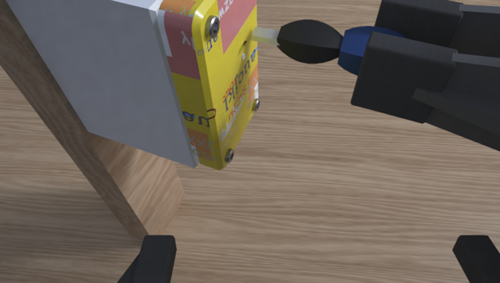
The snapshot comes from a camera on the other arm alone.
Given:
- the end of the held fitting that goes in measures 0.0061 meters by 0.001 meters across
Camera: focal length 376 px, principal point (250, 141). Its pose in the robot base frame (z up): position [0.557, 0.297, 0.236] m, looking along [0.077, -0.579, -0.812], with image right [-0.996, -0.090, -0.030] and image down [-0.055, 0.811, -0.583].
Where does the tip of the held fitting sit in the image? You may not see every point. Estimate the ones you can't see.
(253, 32)
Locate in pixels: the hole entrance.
(242, 46)
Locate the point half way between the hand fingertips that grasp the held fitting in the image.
(367, 47)
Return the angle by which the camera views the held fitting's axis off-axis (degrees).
76°
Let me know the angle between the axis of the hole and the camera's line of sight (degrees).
71°
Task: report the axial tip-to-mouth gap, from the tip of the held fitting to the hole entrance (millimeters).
1.4 mm
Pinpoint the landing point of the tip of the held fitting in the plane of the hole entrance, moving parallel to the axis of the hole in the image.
(249, 31)
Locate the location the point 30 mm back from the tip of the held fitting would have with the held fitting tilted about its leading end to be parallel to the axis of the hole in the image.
(352, 55)
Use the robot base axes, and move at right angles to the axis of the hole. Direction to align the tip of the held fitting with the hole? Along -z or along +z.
-z
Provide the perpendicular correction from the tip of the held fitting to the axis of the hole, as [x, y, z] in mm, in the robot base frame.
[1.6, 5.4, -1.6]
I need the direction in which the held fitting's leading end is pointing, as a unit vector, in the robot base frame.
[0.98, -0.21, 0.00]
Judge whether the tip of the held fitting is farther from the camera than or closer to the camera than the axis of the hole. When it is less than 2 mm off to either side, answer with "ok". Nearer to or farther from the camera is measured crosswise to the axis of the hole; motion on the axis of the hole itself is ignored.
farther
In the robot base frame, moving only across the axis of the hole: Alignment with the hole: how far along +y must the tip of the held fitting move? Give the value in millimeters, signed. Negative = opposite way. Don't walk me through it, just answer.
+5.4
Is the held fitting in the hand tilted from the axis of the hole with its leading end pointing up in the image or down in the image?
down
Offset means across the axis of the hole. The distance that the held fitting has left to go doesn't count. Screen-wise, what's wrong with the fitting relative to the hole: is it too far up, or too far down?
It's too far up on the screen.
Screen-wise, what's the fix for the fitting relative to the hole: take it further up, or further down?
Take it further down on the screen.
